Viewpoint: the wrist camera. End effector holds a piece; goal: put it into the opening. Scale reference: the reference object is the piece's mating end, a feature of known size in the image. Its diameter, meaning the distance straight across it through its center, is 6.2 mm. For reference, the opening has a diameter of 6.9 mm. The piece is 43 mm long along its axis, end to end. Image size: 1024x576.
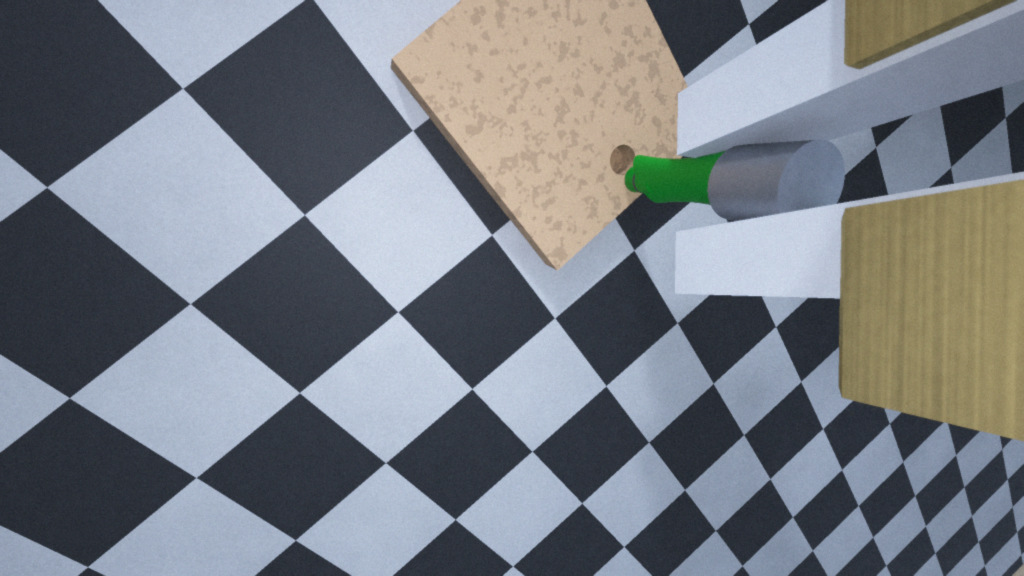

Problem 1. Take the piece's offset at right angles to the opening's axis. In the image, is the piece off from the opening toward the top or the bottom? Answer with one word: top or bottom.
bottom
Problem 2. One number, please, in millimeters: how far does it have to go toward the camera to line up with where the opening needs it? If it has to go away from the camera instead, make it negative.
+3 mm
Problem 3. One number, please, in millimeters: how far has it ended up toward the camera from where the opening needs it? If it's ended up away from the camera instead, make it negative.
-3 mm
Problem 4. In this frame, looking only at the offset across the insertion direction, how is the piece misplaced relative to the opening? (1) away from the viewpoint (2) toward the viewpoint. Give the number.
1
